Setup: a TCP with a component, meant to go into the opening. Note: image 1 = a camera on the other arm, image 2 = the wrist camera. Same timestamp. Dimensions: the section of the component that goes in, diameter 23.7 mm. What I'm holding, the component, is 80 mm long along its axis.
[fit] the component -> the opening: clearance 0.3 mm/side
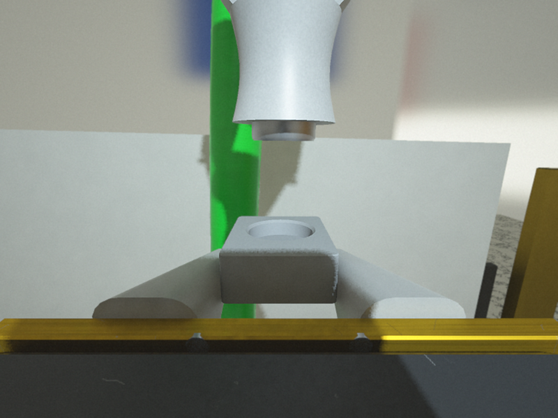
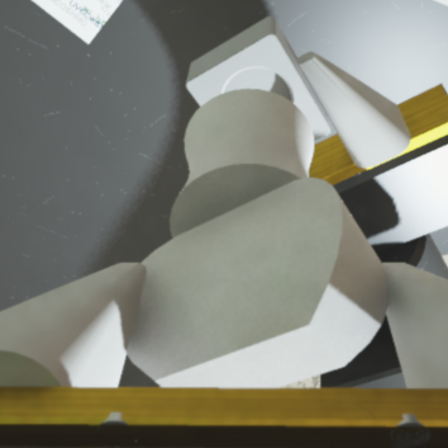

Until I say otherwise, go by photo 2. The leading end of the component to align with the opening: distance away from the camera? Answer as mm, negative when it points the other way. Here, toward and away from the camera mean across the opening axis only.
+6

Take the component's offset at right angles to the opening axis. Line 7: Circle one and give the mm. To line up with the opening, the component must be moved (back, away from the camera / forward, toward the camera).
Back, away from the camera, 6 mm
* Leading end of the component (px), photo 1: (283, 140)
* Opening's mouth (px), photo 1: (280, 228)
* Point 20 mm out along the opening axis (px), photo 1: (280, 176)
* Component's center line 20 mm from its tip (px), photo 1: (284, 83)
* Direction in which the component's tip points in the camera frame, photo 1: [-0.01, 0.97, 0.24]
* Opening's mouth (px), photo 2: (257, 101)
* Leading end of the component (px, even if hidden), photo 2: (249, 136)
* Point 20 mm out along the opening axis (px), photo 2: (256, 131)
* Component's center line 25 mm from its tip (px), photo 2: (248, 186)
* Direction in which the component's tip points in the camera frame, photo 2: [0.01, -0.64, 0.77]
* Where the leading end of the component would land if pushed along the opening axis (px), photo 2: (250, 85)
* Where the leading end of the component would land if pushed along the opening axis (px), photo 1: (283, 224)

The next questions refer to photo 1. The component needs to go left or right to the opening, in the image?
Left

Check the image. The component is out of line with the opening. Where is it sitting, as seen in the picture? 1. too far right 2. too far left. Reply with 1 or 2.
1
